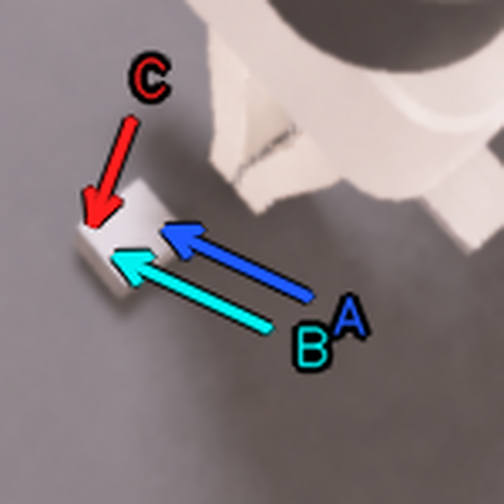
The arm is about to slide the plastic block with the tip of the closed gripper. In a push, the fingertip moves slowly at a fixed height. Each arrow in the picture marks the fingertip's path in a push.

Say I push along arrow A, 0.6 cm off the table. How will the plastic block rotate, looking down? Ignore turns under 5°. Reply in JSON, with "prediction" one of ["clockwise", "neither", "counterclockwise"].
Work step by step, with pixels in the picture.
The push goes from (307, 296) to (168, 230).
In the picture, it goes mostly left.
The center of mass is at (129, 239). Projected to the push's height, it's at (128, 243).
The push's line passes above the center of mass.
Pushing left, above the center of mass, turns it counterclockwise.
Answer: {"prediction": "counterclockwise"}
